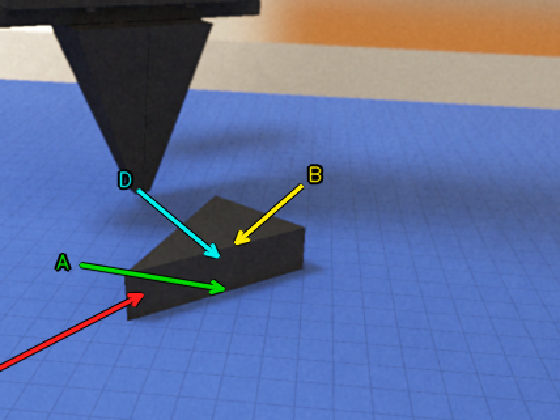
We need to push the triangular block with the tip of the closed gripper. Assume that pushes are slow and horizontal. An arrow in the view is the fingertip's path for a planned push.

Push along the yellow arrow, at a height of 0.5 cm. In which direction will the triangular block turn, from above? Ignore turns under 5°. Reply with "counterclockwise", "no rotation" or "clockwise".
no rotation
